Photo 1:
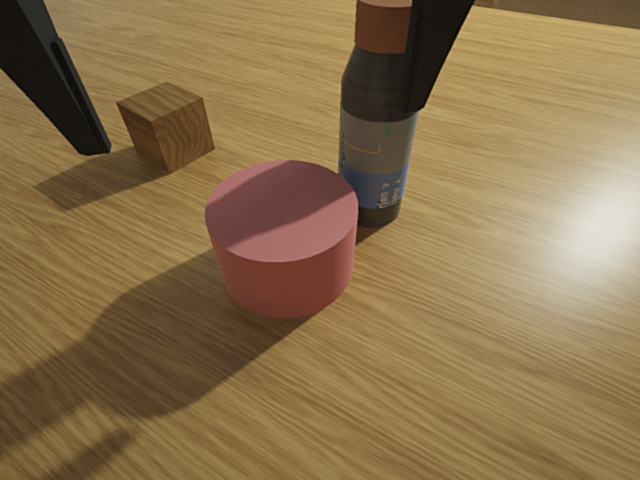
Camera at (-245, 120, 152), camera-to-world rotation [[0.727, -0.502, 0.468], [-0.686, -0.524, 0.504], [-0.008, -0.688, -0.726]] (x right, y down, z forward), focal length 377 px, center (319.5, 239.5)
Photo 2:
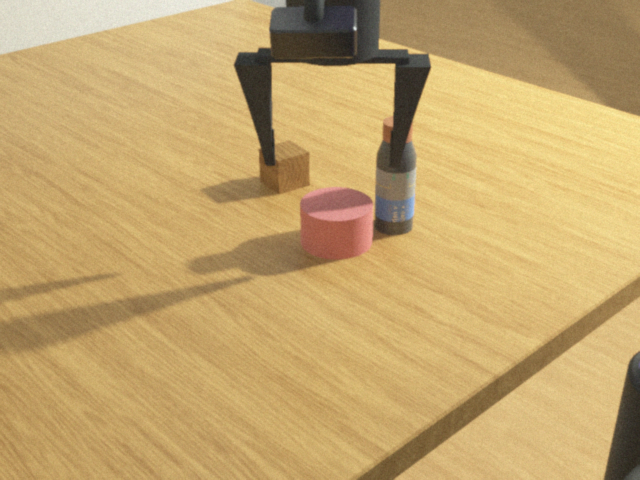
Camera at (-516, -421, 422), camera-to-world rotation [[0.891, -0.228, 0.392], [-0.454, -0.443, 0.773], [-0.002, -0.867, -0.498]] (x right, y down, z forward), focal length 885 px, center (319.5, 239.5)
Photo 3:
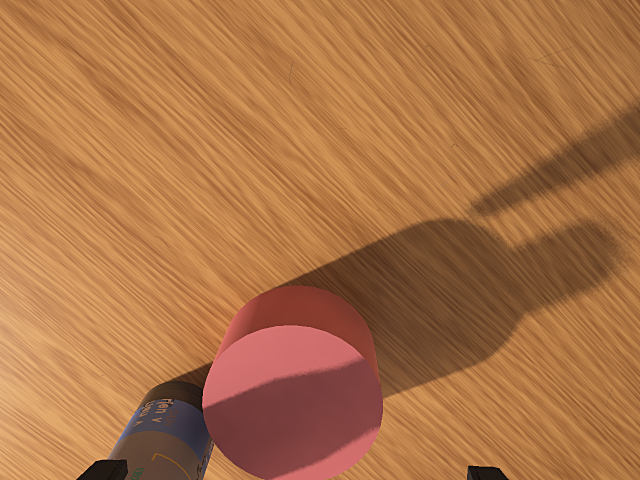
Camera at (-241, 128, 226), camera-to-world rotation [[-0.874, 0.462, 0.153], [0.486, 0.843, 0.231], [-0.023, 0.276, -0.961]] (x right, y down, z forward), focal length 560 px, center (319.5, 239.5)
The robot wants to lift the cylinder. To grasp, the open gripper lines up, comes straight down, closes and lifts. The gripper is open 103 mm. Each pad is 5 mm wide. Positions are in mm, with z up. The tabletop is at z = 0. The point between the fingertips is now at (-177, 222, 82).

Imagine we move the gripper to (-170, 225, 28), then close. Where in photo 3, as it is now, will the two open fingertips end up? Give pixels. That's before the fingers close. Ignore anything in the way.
(165, 389) and (423, 392)

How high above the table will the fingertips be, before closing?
28 mm

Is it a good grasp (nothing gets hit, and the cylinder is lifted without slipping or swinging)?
Yes.

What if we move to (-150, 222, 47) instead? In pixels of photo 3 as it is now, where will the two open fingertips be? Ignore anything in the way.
(103, 431) and (380, 436)

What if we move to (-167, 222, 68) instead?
(119, 448) and (431, 454)

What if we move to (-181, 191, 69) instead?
(96, 357) and (426, 362)

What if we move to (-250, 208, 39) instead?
(318, 271) and (612, 275)

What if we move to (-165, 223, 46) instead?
(138, 416) and (417, 421)
